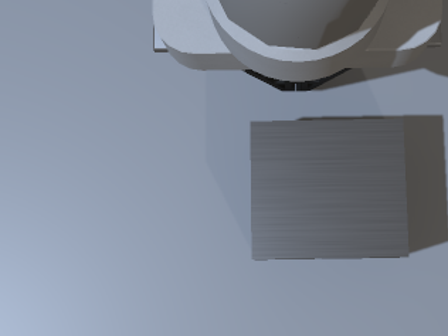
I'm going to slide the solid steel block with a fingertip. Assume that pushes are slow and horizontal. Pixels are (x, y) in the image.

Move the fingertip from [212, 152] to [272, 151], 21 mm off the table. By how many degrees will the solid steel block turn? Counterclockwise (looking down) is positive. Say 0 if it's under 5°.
-12
